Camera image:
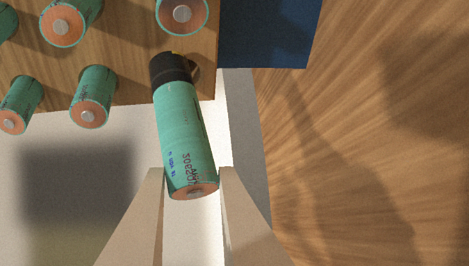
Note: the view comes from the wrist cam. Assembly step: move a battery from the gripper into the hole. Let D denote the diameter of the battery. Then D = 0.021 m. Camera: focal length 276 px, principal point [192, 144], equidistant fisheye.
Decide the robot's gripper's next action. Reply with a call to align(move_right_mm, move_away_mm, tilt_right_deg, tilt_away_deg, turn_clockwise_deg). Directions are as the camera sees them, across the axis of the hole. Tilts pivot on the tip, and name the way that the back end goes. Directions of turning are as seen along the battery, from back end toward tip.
align(7.5, 12.7, -7, -14, 0)

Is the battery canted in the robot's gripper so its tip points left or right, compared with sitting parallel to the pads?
Left
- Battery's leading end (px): [168, 64]
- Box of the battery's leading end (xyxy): [148, 50, 187, 78]
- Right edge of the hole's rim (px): [200, 75]
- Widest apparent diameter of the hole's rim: 37 px
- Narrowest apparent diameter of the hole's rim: 30 px
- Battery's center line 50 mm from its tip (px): [185, 148]
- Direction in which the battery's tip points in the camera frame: [-0.20, -0.87, 0.45]
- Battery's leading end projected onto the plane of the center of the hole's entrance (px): [168, 57]
